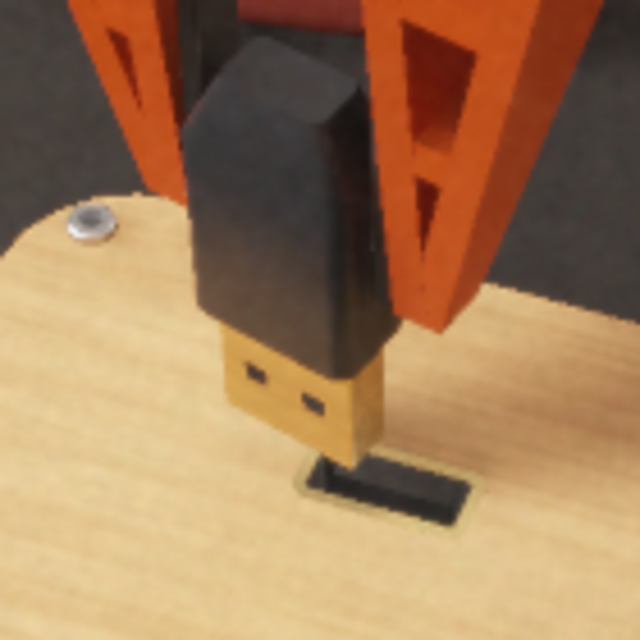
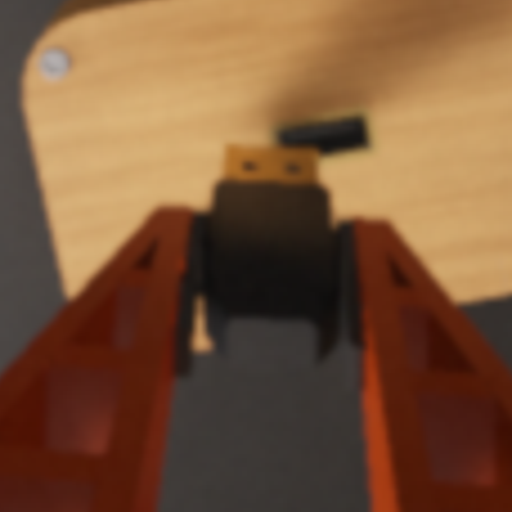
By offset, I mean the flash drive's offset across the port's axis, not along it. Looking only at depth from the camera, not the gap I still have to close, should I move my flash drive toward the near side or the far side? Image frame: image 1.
Toward the near side.

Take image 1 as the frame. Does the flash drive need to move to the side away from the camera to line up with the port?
No

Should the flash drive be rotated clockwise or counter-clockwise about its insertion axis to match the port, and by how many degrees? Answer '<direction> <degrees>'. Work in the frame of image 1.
counter-clockwise 14

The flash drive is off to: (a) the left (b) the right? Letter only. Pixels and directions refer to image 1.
a

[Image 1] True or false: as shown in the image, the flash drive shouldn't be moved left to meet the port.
True

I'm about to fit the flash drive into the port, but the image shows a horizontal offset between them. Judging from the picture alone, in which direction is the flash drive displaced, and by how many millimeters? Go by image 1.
Left, 6.3 mm.
